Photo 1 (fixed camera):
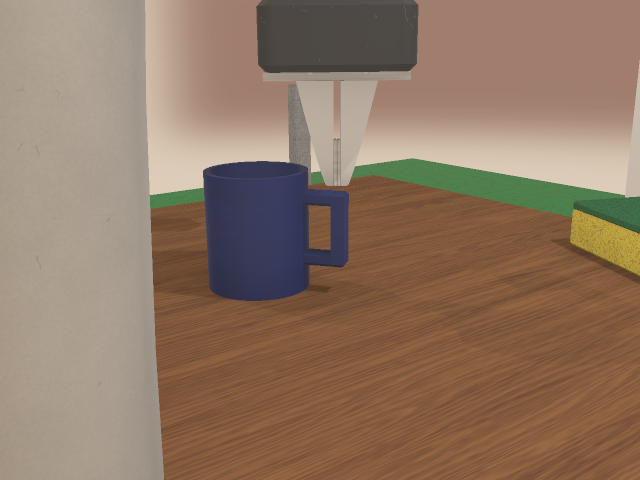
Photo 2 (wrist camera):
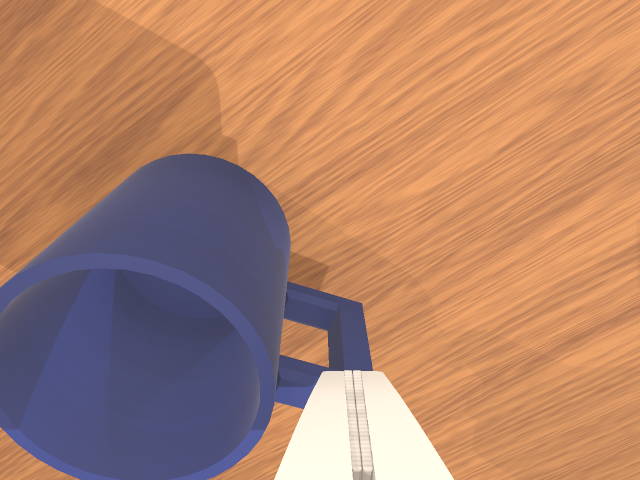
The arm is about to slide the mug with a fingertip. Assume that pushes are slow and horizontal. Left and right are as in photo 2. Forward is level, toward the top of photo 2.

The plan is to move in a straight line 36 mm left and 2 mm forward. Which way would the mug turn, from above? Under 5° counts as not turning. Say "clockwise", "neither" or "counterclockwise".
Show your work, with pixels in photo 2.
The push goes from [351, 376] to [211, 370].
In photo 2, it goes mostly left.
The center of mass is at [195, 294]. Projected to the push's height, it's at [165, 365].
The push's line passes through the center of mass.
Pushing left, through the center of mass, slides it with almost no turn.
Answer: neither
